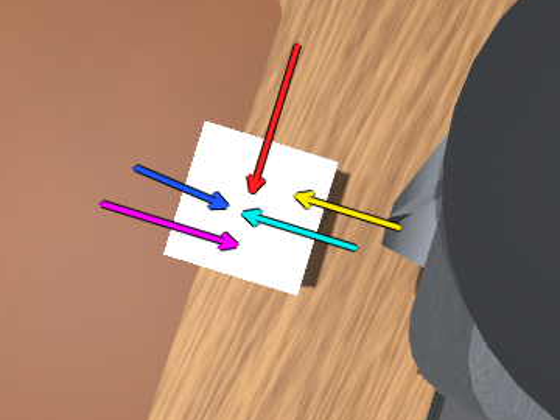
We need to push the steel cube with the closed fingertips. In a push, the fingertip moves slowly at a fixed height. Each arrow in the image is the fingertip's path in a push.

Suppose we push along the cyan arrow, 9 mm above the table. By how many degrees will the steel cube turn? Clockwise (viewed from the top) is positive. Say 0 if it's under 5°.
0
